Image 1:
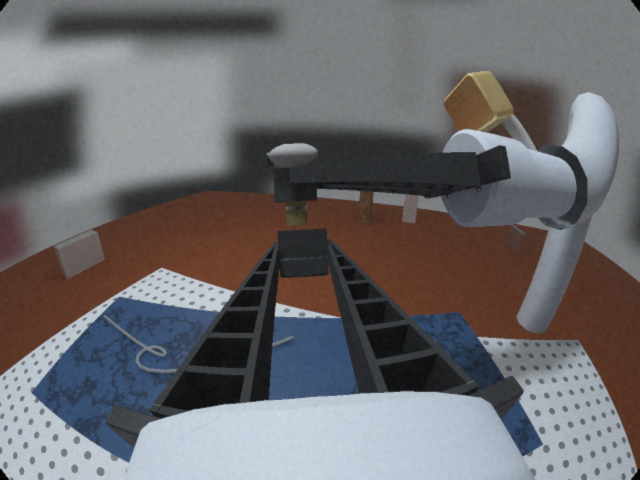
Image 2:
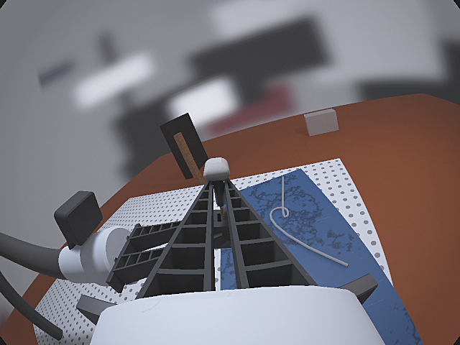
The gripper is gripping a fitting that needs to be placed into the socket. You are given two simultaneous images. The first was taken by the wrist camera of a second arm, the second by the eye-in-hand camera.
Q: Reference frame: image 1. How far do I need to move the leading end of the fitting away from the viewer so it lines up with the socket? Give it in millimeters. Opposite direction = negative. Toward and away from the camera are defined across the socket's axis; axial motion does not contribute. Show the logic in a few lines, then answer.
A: Image 1: tip at (297, 225), socket at (301, 229)
Image 2: tip at (222, 212), socket at (219, 217)
Let g be the gap along the axis, d the offset away from image 1's camera, and s the offset to the right in image 1
s ≈ -2.4 mm
In image 1 it looks 2.7 mm out along the axis: 1.0 g - 0.01 d = 2.7
In image 2 it looks 2.8 mm across the axis (right is positive): 1.0 d = 2.8
Solving: g = 2.7 mm, d = 2.8 mm
Answer: -2.8
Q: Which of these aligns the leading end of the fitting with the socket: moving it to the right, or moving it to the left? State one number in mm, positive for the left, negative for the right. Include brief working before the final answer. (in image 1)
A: Tip at (297, 225), socket at (301, 229)
Gap along the axis ≈ 2.8 mm
Pushed straight in, it lands at (297, 230)
Its miss has a component of 4.5 px to the left
Scale that way ≈ 1.87 px/mm
Offset = 4.5 / 1.87 = 2.4 mm
Answer: -2.4
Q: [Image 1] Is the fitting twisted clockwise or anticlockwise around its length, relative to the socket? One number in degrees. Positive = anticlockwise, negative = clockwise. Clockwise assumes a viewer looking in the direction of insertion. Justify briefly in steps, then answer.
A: Across its tip, its midline runs from (287, 225) to (306, 224)
Matched to the socket, that would run from (287, 225) to (306, 224)
So it's rolled about 0°
Answer: 0
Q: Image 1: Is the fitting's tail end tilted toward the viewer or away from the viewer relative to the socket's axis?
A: Toward
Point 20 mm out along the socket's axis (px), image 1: (299, 192)
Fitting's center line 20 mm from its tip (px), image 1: (295, 188)
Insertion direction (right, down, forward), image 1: [0.05, 1.00, 0.04]
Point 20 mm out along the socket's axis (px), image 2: (217, 195)
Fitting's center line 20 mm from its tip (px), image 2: (219, 190)
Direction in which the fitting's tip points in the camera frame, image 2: [0.09, 0.93, 0.35]
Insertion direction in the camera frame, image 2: [0.03, 0.94, 0.34]
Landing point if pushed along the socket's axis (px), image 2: (222, 215)
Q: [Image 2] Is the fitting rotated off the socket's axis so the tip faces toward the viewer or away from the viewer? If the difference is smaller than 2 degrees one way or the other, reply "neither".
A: neither
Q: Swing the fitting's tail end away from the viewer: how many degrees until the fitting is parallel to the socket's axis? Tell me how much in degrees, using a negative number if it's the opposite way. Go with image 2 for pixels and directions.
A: 0
